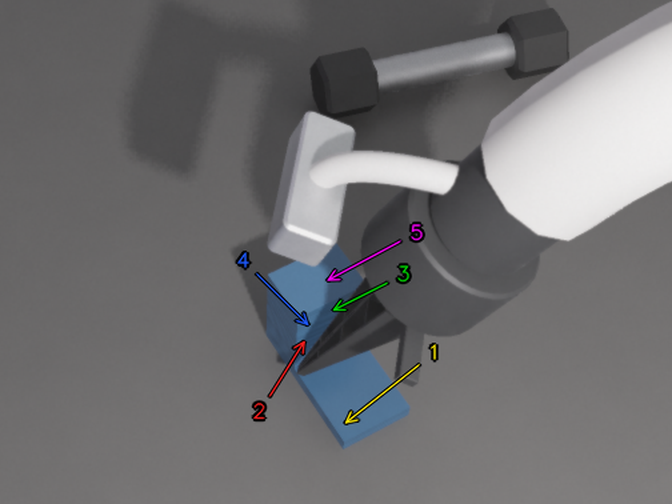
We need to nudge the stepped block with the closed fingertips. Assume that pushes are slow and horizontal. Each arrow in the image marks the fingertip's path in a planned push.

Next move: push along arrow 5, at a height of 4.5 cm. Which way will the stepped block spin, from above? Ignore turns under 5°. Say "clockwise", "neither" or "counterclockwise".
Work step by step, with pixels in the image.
The push goes from (400, 241) to (328, 279).
In the image, it goes mostly left.
The center of mass is at (321, 326). Projected to the push's height, it's at (323, 310).
The push's line passes above the center of mass.
Pushing left, above the center of mass, turns it counterclockwise.
Answer: counterclockwise
